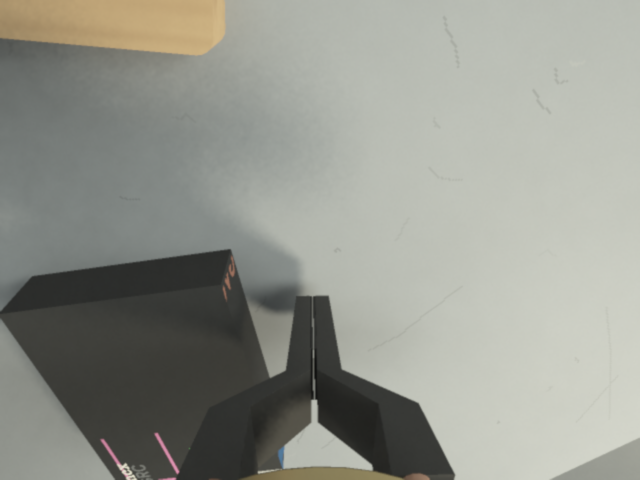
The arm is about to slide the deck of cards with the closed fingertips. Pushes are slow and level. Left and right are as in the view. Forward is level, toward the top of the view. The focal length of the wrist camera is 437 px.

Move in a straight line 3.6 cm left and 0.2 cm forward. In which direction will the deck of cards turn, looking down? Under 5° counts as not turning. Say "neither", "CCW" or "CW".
CCW

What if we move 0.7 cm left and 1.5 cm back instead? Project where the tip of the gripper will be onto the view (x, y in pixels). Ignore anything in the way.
(292, 355)
